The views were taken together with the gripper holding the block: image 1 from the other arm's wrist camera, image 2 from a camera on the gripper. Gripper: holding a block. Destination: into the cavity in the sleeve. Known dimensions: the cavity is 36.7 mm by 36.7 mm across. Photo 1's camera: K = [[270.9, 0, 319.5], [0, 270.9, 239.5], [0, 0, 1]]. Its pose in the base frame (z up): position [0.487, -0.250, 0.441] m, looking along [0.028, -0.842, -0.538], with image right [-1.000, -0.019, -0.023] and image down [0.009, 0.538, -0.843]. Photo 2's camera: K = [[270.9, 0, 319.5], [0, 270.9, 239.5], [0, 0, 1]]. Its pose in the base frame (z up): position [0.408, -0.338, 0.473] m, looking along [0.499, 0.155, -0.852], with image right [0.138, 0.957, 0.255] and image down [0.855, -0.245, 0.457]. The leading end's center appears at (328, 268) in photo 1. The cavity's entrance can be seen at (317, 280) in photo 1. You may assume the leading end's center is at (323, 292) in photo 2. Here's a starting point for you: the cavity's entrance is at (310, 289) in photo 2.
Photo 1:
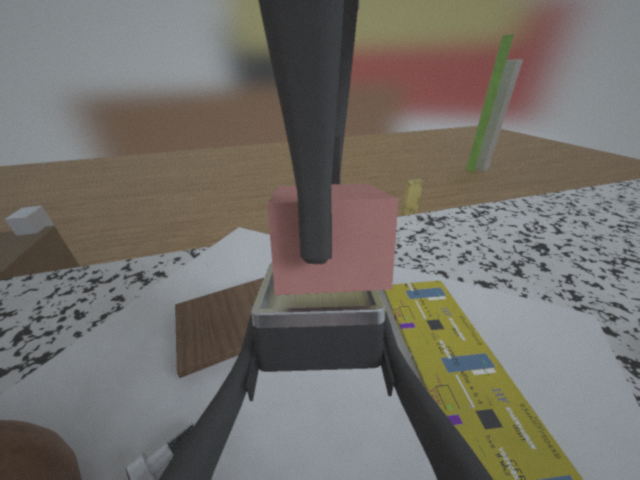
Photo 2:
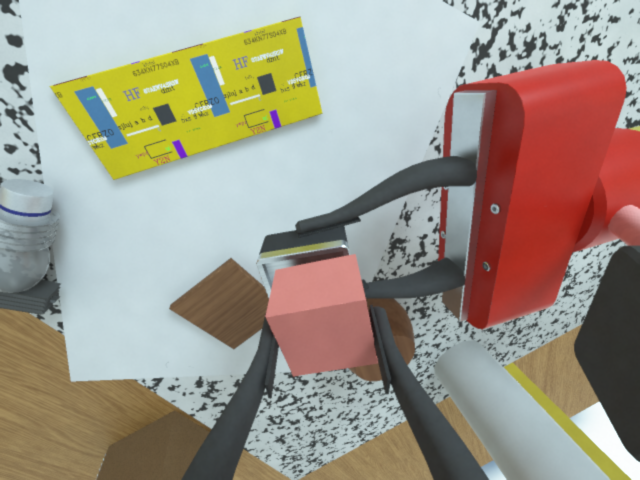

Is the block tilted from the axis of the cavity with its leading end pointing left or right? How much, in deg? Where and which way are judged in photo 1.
0°

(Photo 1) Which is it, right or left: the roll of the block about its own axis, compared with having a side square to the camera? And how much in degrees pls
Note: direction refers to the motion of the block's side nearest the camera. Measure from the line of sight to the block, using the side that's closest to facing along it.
right, 5°

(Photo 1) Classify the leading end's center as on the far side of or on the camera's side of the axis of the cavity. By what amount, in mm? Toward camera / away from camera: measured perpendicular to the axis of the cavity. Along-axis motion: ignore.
camera's side, 7.0 mm

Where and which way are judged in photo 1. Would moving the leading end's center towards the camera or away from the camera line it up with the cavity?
away

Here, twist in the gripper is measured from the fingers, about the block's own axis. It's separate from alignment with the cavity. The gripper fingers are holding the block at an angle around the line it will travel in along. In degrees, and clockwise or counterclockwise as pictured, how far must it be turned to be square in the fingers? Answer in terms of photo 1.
11 degrees, clockwise

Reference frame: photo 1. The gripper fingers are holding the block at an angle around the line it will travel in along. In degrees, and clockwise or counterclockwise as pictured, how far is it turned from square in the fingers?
11 degrees, counterclockwise

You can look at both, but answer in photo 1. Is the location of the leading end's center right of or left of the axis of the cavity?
right

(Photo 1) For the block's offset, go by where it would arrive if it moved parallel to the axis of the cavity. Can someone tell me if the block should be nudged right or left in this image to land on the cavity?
It should be nudged left.

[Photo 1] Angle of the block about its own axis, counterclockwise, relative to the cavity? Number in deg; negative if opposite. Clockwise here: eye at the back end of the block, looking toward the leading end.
3

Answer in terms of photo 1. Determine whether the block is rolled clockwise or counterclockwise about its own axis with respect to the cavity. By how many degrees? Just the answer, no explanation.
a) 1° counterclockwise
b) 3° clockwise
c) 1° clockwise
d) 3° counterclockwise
d

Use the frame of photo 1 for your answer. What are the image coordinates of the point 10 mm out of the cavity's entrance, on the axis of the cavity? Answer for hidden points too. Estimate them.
(317, 256)

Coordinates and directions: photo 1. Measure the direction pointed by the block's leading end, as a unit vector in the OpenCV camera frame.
[0.02, 0.95, 0.31]

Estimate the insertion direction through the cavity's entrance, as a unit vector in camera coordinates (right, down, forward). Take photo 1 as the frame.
[0.02, 0.95, 0.31]

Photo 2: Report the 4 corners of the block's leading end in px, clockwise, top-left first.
(275, 269), (355, 253), (367, 312), (297, 324)

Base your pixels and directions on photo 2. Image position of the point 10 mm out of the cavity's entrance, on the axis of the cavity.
(309, 304)

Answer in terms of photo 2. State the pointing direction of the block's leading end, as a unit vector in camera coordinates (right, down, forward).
[-0.01, -0.51, 0.86]

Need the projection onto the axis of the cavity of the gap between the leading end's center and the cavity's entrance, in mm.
8.1 mm

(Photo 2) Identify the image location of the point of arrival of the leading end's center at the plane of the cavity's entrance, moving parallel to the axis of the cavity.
(323, 280)

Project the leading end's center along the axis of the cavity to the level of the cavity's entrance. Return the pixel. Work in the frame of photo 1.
(328, 289)

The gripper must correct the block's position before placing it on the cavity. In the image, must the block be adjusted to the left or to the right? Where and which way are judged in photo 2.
To the left

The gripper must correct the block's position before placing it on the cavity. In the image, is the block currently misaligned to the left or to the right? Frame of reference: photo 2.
To the right
